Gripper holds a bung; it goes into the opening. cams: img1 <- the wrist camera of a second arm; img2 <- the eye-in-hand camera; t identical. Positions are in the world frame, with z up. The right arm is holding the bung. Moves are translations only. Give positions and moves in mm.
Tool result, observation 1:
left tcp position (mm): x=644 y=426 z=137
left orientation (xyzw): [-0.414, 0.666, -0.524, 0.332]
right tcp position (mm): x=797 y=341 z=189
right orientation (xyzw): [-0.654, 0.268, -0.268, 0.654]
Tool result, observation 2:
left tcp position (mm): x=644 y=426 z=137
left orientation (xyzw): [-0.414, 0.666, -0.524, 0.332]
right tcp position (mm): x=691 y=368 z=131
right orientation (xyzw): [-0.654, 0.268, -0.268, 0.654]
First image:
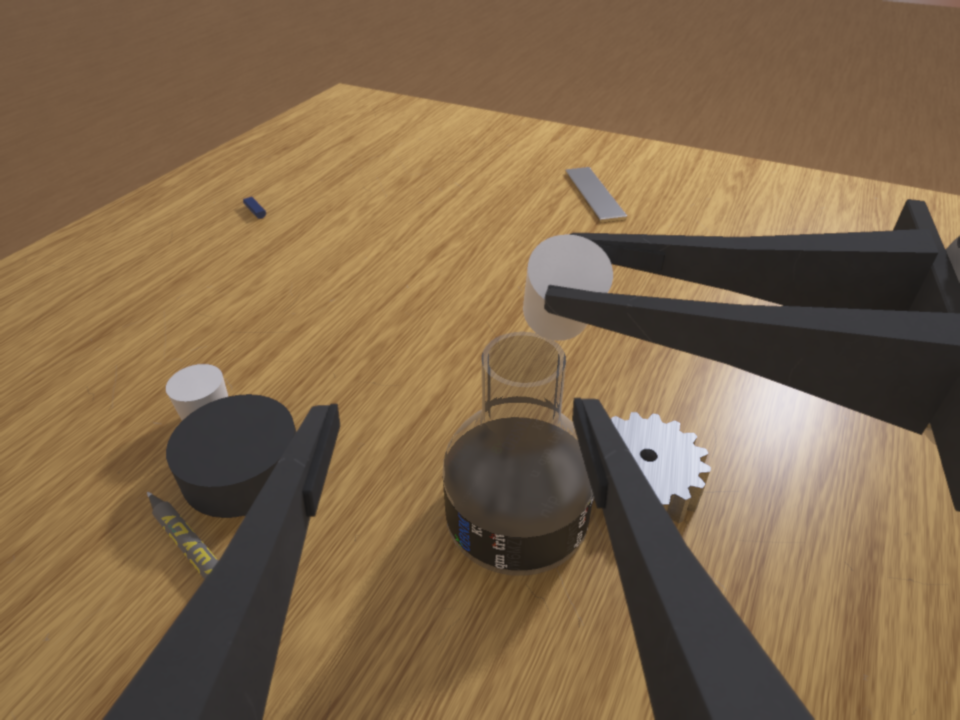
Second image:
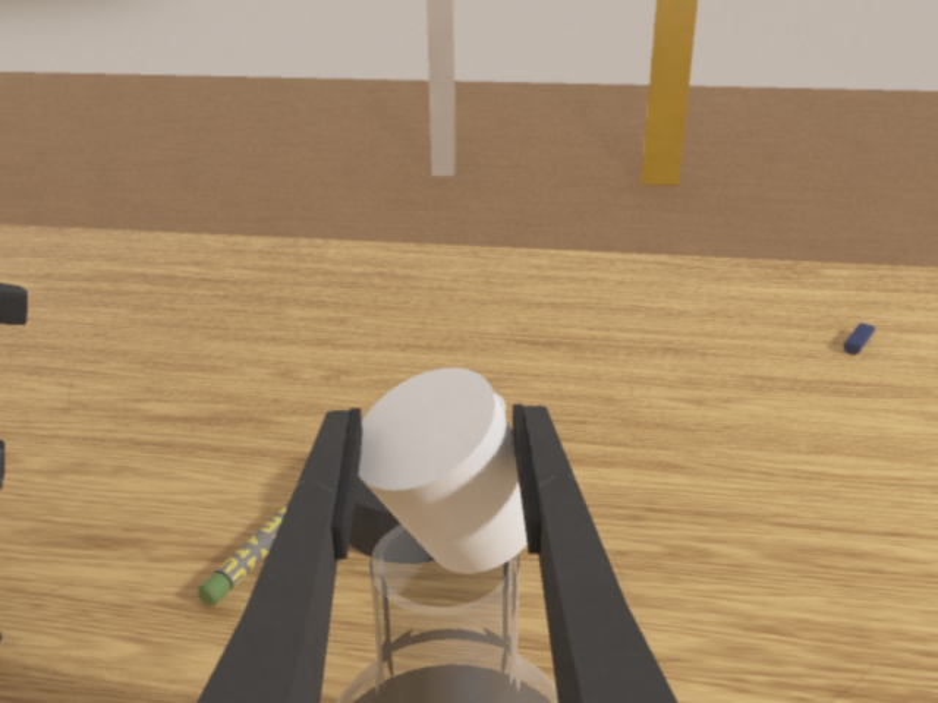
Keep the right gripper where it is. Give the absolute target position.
x=691 y=368 z=131

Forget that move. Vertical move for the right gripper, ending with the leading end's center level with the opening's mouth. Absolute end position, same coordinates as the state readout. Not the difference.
x=691 y=368 z=113
